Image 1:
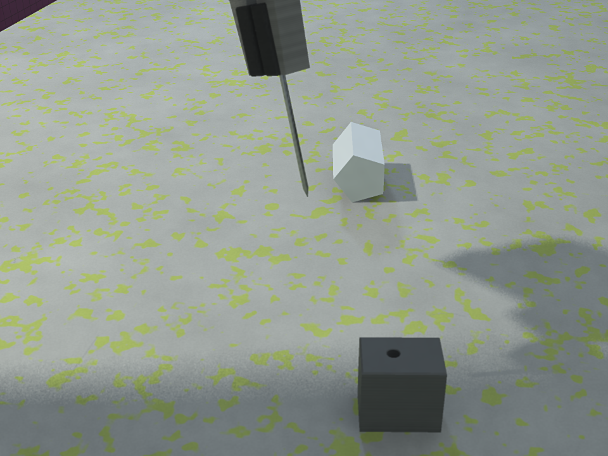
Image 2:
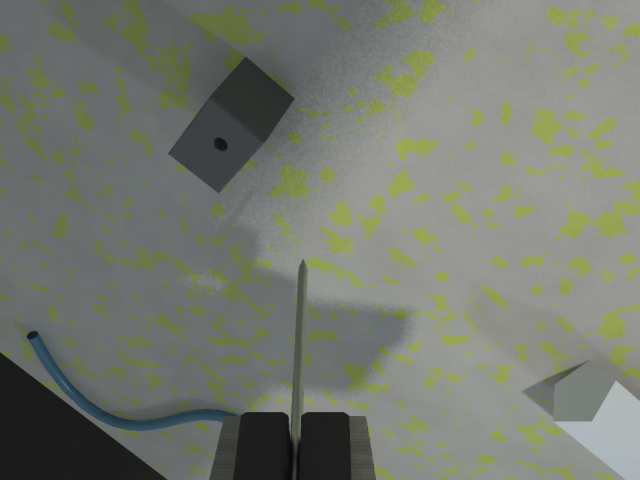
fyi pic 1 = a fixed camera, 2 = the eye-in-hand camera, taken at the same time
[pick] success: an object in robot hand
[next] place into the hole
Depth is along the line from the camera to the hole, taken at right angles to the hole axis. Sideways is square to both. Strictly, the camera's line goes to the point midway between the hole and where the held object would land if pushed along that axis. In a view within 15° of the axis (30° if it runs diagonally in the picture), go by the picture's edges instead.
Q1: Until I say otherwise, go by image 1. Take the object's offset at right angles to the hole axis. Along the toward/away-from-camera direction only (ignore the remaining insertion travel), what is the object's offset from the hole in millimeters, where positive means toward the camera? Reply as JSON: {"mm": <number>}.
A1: {"mm": -25.6}
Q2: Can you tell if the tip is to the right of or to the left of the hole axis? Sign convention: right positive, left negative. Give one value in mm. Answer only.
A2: -28.7
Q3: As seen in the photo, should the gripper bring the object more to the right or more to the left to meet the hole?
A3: It should bring it more to the right.
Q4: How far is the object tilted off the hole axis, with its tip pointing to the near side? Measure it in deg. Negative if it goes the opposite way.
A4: 12
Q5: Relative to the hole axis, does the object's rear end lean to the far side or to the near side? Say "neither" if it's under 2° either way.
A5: Far side
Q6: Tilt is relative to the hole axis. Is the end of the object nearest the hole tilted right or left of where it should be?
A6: right
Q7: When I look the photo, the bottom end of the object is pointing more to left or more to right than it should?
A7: right
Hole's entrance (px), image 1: [393, 353]
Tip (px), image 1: [307, 196]
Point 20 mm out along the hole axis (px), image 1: [396, 302]
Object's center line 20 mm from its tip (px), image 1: [295, 136]
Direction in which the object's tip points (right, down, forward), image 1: [0.20, 0.93, 0.30]
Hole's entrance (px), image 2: [220, 144]
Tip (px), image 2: [303, 259]
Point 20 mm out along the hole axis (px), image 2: [187, 186]
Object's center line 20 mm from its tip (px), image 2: [300, 334]
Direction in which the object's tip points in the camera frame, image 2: [0.00, -0.65, 0.76]
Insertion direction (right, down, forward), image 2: [0.29, -0.64, 0.71]
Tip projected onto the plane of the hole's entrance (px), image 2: [355, 150]
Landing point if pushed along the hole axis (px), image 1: [308, 303]
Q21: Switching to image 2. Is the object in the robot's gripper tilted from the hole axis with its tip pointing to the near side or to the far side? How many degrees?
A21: 9° to the far side
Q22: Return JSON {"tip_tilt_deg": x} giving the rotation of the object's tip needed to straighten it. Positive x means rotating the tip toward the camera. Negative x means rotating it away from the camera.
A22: {"tip_tilt_deg": 9}
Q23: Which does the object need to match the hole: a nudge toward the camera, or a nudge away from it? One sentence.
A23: It needs a nudge away from the camera.
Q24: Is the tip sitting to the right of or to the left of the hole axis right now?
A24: Right
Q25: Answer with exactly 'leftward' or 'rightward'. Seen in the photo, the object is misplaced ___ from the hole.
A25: rightward
